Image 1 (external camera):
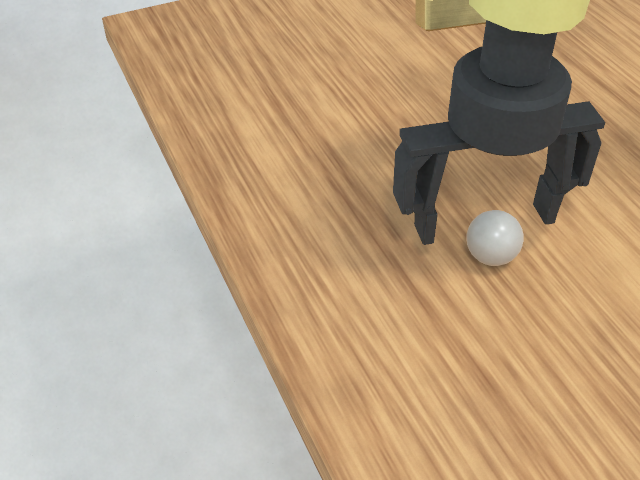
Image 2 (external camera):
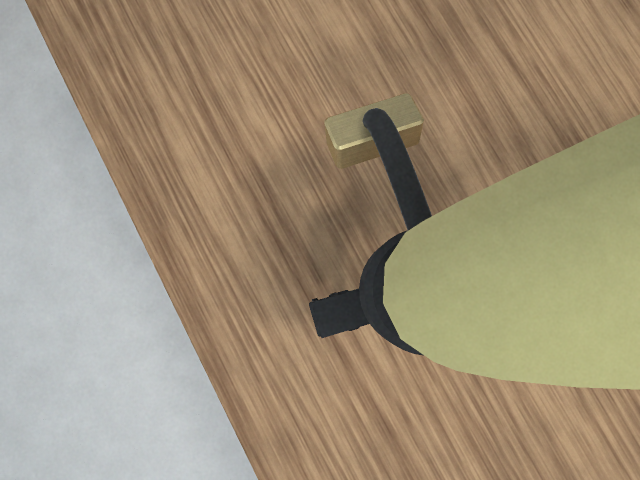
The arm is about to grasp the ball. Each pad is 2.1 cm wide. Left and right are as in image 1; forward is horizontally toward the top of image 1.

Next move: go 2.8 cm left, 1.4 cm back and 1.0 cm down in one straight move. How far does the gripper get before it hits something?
About 1.8 cm
